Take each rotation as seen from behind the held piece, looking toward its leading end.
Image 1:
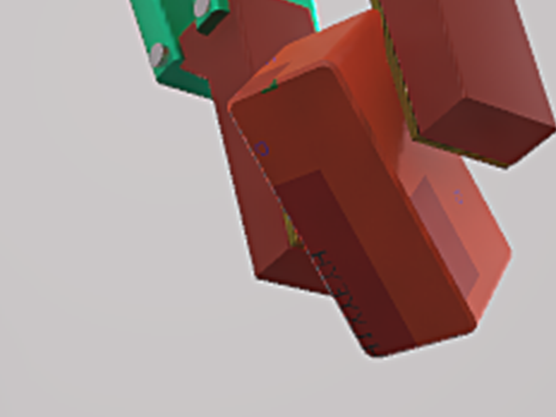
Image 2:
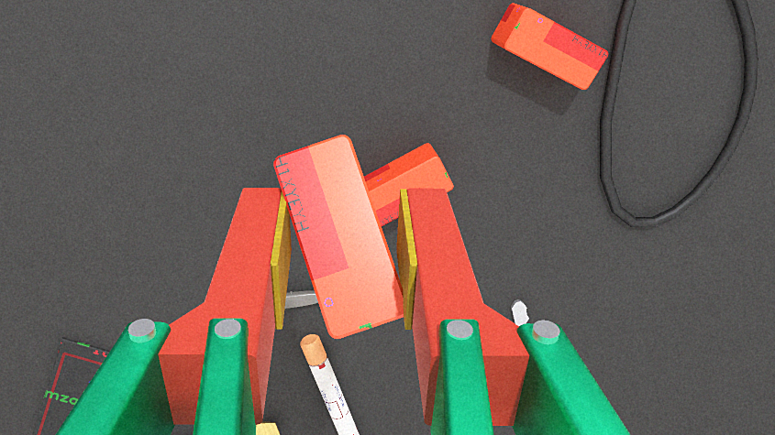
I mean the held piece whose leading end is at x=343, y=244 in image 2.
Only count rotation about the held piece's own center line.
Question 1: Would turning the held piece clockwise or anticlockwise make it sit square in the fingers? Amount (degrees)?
18.7° clockwise

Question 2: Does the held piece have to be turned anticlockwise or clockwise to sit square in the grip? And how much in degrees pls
18.7° clockwise
